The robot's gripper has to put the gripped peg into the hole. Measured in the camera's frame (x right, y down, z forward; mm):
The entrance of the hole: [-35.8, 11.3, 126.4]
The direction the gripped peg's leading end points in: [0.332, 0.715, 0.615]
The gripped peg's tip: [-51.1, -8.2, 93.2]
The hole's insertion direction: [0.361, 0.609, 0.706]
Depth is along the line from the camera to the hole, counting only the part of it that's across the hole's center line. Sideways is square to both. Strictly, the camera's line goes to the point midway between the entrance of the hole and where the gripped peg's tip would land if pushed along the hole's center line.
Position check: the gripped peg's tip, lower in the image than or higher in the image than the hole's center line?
lower

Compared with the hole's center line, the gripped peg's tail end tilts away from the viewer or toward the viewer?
away

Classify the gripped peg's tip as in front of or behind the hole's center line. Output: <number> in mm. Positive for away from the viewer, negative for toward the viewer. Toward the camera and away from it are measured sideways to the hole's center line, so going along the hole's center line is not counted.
-4.4

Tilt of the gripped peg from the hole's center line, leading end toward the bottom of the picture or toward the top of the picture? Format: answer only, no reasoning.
down
